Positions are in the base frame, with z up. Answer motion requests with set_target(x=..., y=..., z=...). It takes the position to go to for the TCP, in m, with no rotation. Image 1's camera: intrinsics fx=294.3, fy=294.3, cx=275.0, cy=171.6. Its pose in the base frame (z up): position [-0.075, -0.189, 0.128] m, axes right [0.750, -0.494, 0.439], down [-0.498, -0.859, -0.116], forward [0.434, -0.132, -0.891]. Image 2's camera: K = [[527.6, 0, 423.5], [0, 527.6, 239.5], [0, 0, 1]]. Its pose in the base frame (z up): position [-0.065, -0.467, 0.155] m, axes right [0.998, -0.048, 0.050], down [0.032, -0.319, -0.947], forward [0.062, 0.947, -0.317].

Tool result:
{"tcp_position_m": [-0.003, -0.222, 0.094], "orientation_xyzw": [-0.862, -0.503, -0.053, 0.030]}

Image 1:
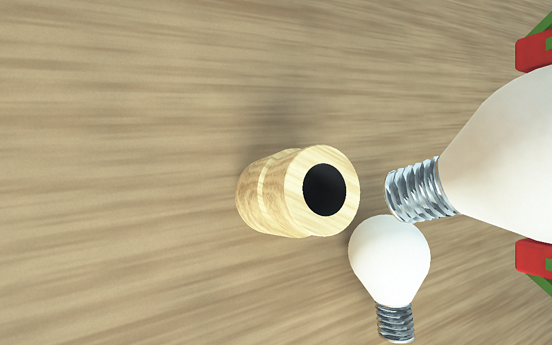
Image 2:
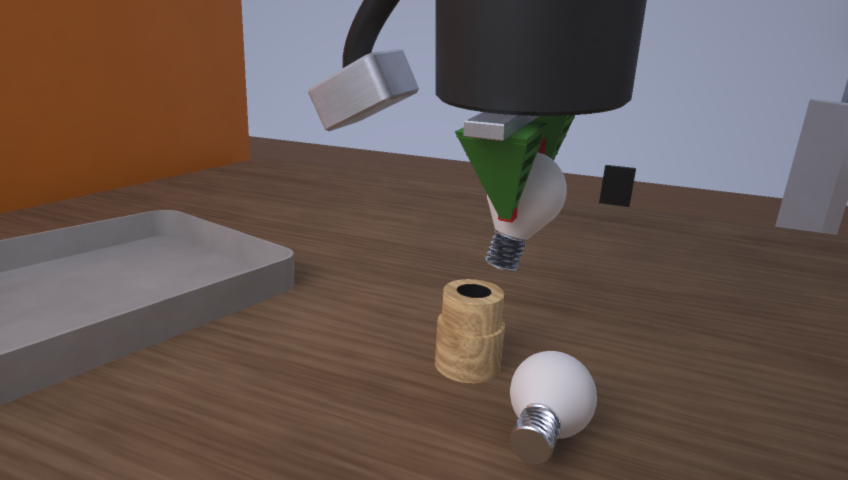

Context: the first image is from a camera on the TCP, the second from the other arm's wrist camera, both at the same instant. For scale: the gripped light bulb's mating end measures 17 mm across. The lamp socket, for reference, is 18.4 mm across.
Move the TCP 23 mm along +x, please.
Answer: set_target(x=0.020, y=-0.222, z=0.094)
